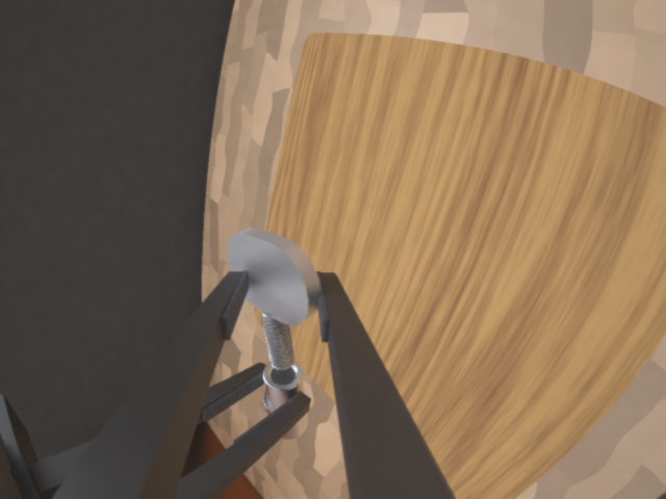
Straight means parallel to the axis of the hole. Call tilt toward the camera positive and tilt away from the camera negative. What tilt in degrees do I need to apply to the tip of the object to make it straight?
-9°

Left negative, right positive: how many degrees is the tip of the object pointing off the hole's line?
3°

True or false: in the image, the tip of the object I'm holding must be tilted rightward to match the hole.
False

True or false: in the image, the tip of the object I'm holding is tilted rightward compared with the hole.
True

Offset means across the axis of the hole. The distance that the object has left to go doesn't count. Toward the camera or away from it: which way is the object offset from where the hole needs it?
Away
